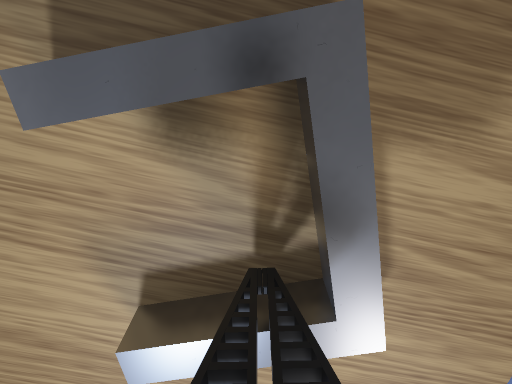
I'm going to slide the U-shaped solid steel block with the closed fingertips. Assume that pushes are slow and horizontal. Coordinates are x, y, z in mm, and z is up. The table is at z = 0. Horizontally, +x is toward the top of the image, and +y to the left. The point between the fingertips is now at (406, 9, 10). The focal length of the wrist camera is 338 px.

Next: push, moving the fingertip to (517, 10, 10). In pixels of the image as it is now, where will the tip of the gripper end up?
(261, 24)

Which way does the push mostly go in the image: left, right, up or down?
up

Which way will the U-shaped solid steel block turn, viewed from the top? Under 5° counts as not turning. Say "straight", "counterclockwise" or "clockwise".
straight

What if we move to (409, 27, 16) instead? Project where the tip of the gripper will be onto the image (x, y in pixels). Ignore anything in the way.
(223, 272)
